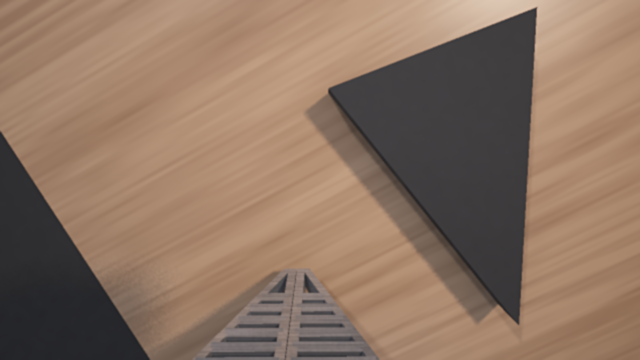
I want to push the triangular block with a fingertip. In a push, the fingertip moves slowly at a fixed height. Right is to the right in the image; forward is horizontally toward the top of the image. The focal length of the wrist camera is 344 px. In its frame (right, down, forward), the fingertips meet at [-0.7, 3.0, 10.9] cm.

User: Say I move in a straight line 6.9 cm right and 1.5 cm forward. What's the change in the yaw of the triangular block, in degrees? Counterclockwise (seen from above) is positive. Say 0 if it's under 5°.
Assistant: 29

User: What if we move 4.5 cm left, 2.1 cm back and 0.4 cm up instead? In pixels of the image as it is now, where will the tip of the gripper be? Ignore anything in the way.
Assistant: [154, 342]

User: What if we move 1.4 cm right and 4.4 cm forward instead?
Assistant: [342, 134]
